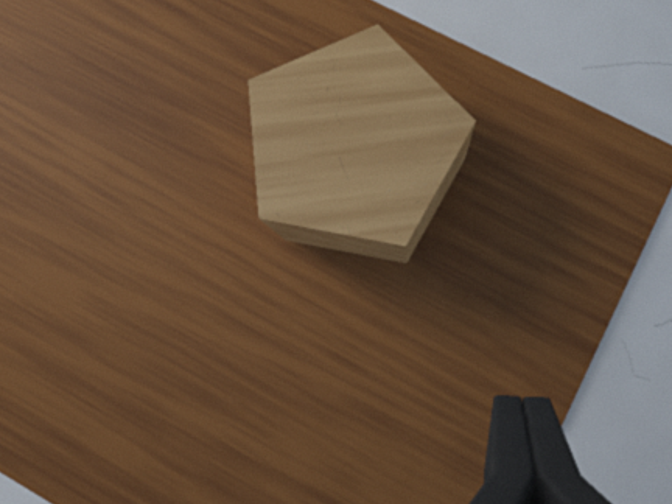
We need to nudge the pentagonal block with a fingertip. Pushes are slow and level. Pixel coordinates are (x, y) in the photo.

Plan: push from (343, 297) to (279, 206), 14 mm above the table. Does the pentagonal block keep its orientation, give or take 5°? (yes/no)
no
